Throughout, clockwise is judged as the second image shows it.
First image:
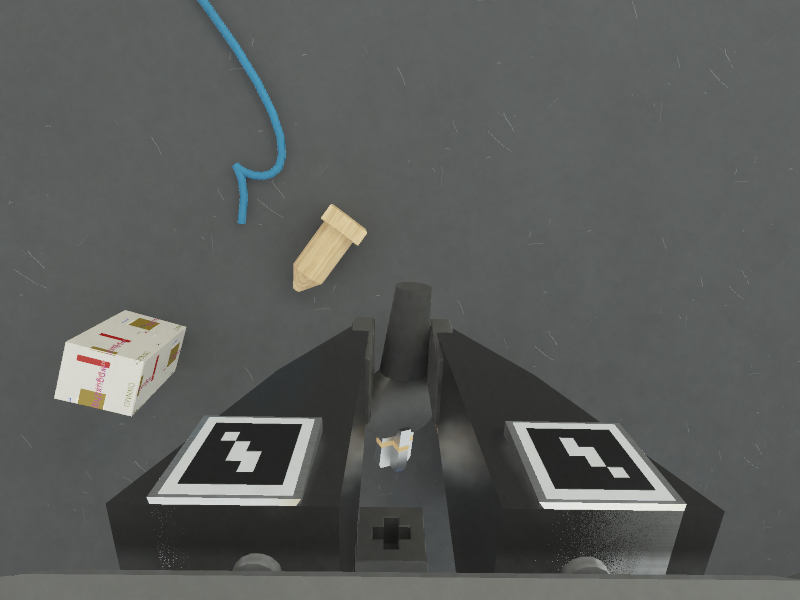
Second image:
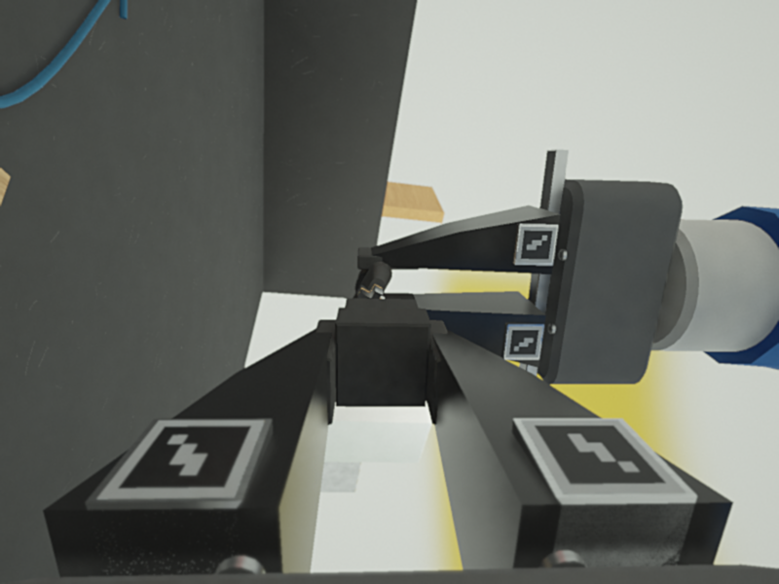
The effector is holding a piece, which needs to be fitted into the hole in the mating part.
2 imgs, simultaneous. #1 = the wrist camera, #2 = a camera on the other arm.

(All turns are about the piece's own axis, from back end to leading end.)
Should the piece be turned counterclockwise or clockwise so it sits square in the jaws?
Counterclockwise
